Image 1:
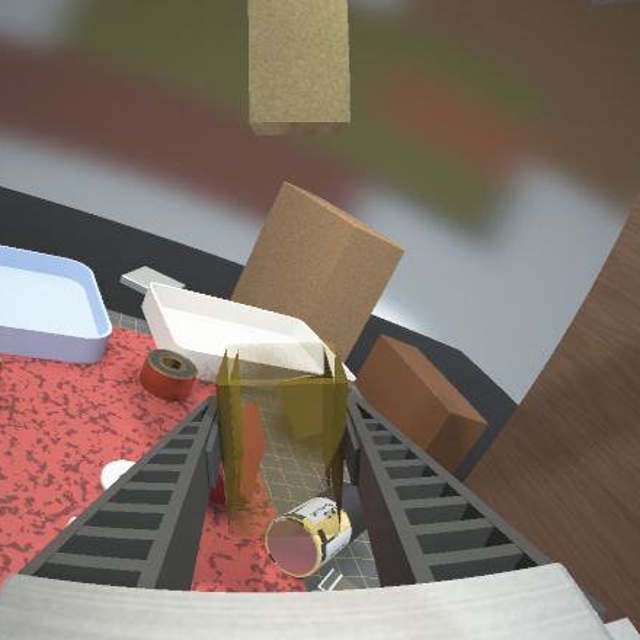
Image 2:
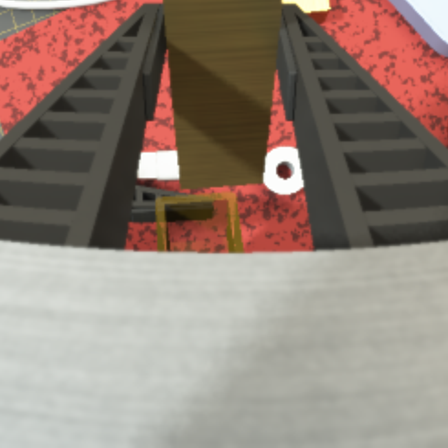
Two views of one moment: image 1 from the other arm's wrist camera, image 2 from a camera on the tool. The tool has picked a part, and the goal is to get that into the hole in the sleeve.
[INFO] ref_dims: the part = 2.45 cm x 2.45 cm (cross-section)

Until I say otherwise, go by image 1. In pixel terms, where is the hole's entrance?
[281, 361]
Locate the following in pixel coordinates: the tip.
[298, 128]
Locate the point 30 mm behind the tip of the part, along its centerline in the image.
[297, 27]
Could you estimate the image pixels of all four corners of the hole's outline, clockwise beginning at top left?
[237, 347], [323, 346], [333, 378], [229, 380]
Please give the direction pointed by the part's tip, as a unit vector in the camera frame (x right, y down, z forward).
[0.01, 0.94, 0.35]
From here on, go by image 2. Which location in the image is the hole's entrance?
[198, 230]
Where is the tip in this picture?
[218, 152]
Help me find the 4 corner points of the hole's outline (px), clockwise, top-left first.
[164, 204], [227, 199], [235, 256], [167, 262]
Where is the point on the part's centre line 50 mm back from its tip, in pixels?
[218, 37]
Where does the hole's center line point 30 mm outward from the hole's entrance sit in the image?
[196, 193]
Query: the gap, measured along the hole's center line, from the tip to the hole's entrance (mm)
63.6 mm
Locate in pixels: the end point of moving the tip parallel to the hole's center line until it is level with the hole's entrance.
[218, 241]
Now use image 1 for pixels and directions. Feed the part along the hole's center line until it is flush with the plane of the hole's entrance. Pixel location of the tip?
[300, 352]
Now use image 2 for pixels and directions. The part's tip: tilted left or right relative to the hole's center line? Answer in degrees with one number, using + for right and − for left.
0
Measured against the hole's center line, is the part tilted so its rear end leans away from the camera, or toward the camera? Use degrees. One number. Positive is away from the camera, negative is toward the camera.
0
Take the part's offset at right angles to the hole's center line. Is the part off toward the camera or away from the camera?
toward the camera
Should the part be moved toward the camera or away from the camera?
away from the camera
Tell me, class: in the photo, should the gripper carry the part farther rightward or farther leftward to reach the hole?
It should carry it farther leftward.
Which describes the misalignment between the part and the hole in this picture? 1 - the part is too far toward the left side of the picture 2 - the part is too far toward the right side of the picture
2
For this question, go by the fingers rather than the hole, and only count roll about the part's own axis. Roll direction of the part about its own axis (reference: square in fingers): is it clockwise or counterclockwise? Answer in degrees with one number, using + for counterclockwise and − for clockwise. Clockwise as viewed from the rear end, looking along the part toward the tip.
5
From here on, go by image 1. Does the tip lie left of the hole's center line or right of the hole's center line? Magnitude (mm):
Right, 5.6 mm
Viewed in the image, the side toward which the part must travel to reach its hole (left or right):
Left
